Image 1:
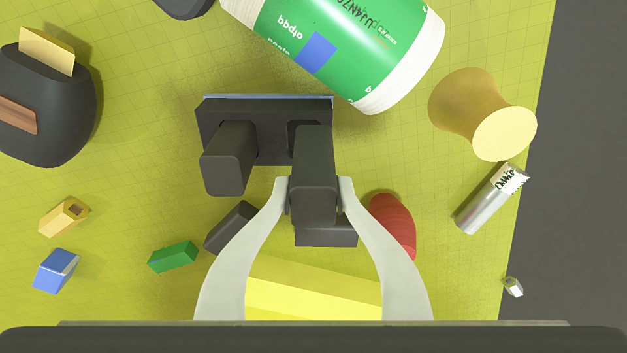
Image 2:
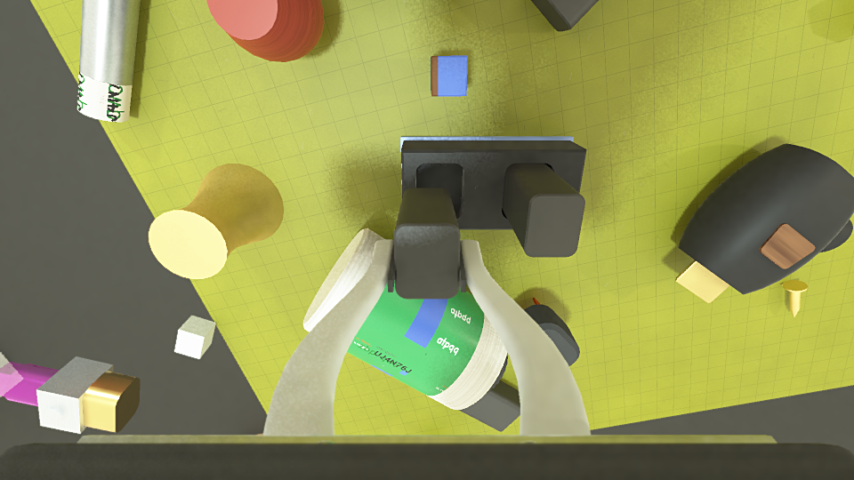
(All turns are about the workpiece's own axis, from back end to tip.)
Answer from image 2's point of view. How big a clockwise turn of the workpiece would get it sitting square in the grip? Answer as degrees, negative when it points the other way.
0.0

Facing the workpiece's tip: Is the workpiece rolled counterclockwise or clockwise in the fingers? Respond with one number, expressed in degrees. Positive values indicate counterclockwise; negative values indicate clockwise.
0.0
